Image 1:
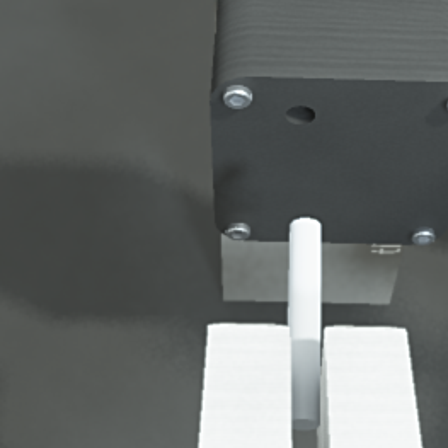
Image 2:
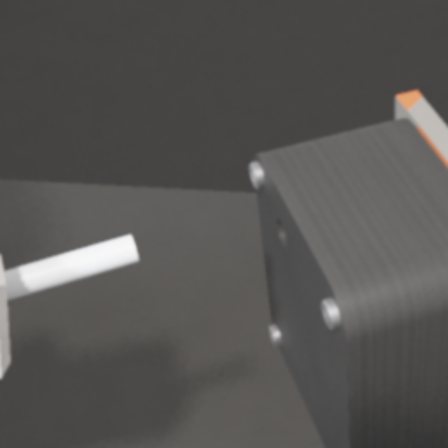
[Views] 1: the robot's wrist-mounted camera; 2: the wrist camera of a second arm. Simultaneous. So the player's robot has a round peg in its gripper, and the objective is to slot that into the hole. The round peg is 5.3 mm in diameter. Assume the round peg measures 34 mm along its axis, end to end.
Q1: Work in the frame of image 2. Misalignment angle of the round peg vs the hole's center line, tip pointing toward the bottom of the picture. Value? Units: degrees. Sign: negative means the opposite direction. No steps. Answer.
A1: -1

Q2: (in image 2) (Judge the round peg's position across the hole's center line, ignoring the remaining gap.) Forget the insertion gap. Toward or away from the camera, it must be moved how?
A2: Away from the camera

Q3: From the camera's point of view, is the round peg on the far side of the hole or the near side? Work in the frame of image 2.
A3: The near side

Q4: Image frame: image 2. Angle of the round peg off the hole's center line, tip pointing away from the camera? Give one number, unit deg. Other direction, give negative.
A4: -2
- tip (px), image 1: (305, 226)
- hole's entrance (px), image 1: (300, 115)
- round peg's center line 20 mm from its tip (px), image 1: (303, 335)
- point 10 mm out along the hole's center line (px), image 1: (300, 155)
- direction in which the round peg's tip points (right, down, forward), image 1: [0.02, -0.78, 0.62]
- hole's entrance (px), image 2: (281, 233)
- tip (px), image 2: (134, 248)
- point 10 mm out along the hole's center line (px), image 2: (235, 245)
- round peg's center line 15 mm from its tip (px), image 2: (58, 270)
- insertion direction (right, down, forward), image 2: [0.93, -0.28, 0.24]
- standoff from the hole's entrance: 29.8 mm
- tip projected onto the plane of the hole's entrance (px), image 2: (280, 209)
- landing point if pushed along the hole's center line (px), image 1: (303, 94)

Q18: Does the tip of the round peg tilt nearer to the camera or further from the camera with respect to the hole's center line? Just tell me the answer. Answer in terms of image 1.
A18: nearer

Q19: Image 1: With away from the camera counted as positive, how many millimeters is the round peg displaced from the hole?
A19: -6.6 mm
